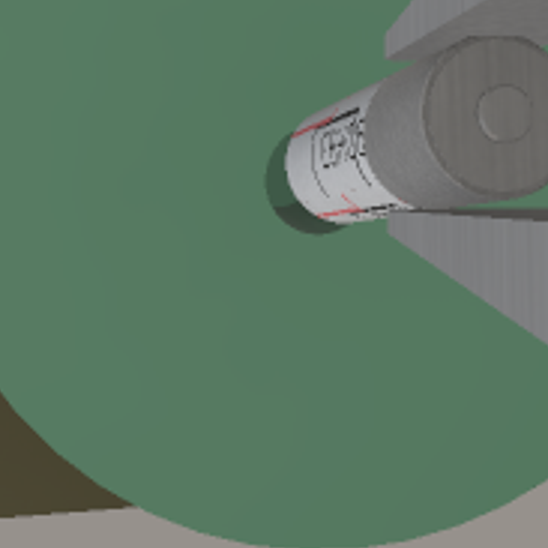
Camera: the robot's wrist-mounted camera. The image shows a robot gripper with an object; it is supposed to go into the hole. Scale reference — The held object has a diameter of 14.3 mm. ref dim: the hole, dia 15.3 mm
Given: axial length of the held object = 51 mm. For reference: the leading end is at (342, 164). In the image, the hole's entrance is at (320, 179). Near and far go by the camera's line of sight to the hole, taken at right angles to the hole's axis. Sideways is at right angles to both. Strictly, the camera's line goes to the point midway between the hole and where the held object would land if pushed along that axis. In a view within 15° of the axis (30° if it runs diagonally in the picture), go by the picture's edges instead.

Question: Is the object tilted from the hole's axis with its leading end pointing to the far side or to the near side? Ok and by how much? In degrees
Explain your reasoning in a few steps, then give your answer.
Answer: Leading end at (342, 164)
50 mm back along its center line: (501, 115)
If it were straight, that would be at (502, 223)
The difference has a component of 37.4 px to the near side
At about 11.0 px/mm, that's 37.4 / 11.0 = 3.4 mm
Its back end leans asin(3.4 / 50) = 4° that way, so its leading end points to the far side
=> far side, 4 degrees

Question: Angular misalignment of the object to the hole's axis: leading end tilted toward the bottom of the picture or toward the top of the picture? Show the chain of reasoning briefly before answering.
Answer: Leading end at (342, 164)
50 mm back along its center line: (501, 115)
If it were straight, that would be at (502, 223)
The difference has a component of 100.1 px toward the top of the picture
At about 11.9 px/mm, that's 100.1 / 11.9 = 8.4 mm
Its back end leans asin(8.4 / 50) = 10° that way, so its leading end points toward the bottom of the picture
=> down

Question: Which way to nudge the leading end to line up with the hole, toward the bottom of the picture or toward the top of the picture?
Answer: down

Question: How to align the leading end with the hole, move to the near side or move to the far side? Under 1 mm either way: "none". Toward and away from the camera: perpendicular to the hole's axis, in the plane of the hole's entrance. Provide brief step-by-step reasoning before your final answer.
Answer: Leading end at (342, 164), hole at (320, 179)
Gap along the axis ≈ 19.2 mm
Pushed straight in, it lands at (304, 150)
Its miss has a component of 25.1 px to the near side
Scale that way ≈ 7.11 px/mm
Offset = 25.1 / 7.11 = 3.5 mm
=> far side

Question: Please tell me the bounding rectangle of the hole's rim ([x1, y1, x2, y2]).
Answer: [265, 123, 373, 234]

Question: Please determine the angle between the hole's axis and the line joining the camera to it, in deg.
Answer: 16 degrees

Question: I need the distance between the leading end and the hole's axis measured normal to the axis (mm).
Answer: 4.5 mm
